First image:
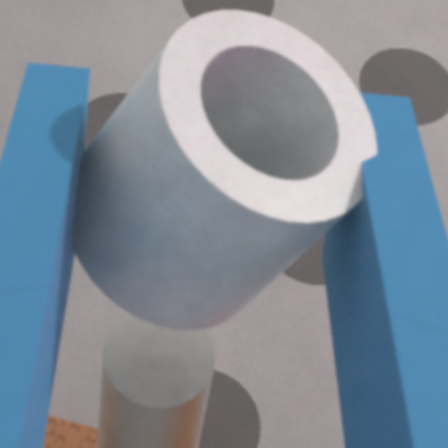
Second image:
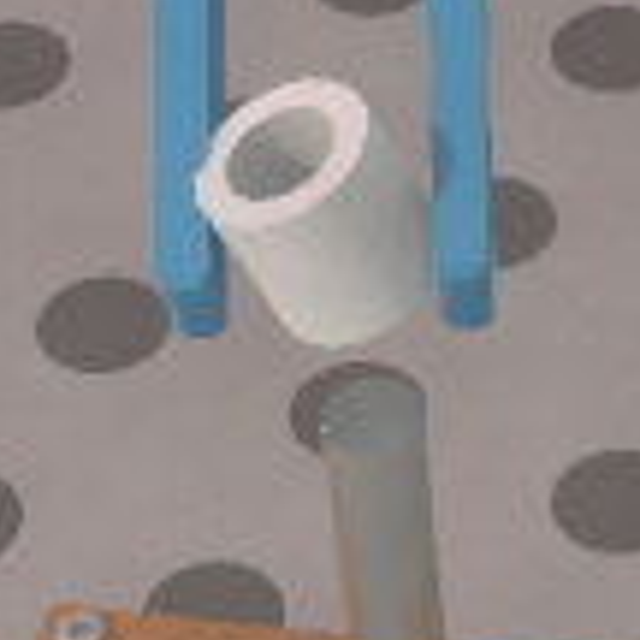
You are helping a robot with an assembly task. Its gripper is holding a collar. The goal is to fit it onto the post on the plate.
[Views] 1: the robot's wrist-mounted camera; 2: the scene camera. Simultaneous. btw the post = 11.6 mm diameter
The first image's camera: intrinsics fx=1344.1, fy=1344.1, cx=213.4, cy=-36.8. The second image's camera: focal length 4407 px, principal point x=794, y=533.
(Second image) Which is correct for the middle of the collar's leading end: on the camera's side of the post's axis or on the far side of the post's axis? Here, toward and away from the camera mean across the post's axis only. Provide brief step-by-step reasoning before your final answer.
The second image: lower end at x=364, y=273, post at x=372, y=416
The first image: lower end at x=165, y=227, post at x=159, y=353
Let g be the gap along the axis, d the offset away from the second image's camera, and s the offset to the right in the second image
s ≈ 0.9 mm
In the second image it looks 15.3 mm out along the axis: 0.68 g + 0.73 d = 15.3
In the first image it looks 11.0 mm out along the axis: 0.45 g - 0.88 d - 0.13 s = 11.0
Solving: g = 23.3 mm, d = -0.7 mm
=> Camera's side
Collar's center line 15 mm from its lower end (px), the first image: x=242, y=142
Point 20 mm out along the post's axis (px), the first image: x=172, y=253
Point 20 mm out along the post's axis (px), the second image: x=358, y=290
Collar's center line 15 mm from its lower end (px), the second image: x=301, y=183
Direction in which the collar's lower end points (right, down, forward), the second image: [0.37, 0.59, 0.72]
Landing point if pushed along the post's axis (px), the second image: x=380, y=420
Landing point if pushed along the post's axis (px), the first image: x=150, y=346
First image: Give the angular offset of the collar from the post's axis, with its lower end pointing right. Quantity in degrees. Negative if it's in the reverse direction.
-22
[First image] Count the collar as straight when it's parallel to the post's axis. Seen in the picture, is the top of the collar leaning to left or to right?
right
